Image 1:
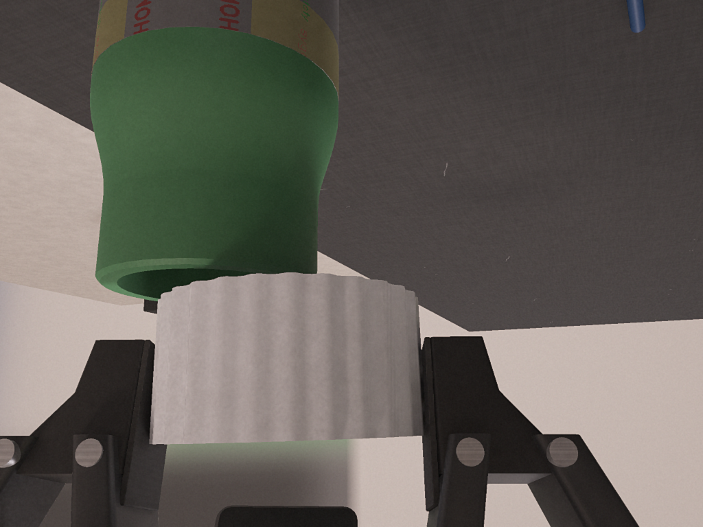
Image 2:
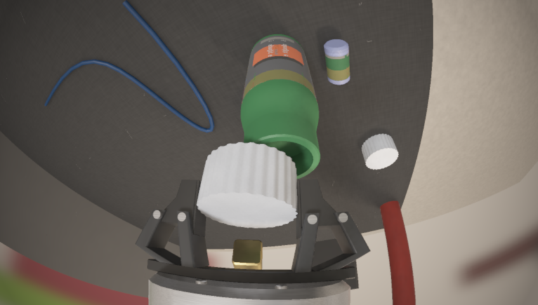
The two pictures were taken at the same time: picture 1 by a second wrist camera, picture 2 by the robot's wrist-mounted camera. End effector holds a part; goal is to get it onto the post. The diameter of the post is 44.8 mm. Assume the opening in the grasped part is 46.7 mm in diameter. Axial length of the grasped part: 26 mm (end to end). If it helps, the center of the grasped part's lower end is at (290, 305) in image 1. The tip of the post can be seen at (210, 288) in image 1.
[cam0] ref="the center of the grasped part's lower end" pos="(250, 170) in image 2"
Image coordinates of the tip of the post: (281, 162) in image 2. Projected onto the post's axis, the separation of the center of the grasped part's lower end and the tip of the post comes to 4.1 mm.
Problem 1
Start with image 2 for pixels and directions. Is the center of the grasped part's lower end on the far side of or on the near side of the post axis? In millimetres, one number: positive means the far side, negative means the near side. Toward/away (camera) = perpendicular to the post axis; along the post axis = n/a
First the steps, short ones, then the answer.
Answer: Image 2: leading end at (250, 170), post at (281, 162)
Image 1: leading end at (290, 305), post at (210, 288)
Let g be the gap along the axis, d the offset away from image 2's camera, and s the offset to the right in image 2
s ≈ -17.2 mm
In image 2 it looks 4.4 mm out along the axis: 0.81 g + 0.58 d + 0.05 s = 4.4
In image 1 it looks 2.7 mm out along the axis: 0.98 g - 0.19 d + 0.04 s = 2.7
Solving: g = 4.1 mm, d = 3.3 mm
Final answer: 3.3

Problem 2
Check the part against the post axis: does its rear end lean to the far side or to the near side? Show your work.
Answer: If it were straight, the part would be seen about 57° from end-on
It's seen about 59° from end-on
Its rear end leans 59 - 57 = 2° to the far side, so its leading end points to the near side
Final answer: Far side

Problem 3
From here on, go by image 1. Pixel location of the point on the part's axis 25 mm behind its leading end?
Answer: (291, 433)

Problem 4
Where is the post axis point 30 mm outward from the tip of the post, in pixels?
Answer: (202, 437)

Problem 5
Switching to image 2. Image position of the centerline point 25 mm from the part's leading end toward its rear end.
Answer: (246, 212)

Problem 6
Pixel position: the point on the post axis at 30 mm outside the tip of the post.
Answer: (282, 211)

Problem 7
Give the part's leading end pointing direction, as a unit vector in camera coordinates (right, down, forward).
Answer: [0.04, -0.81, 0.59]

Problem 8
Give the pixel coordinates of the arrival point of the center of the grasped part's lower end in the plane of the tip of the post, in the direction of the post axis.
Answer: (251, 164)

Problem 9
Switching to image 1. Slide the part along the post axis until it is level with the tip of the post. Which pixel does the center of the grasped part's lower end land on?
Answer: (291, 285)

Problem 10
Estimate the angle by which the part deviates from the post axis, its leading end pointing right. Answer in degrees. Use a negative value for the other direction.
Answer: -1

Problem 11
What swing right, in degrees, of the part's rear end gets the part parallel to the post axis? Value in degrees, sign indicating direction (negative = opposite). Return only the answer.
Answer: -1
